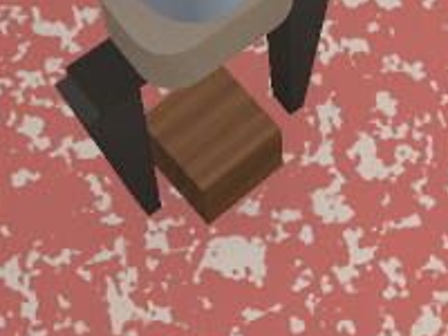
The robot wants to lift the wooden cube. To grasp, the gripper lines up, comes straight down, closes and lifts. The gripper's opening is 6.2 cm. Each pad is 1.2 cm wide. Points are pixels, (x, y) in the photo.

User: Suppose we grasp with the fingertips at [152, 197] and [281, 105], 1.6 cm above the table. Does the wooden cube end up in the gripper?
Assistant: Yes.
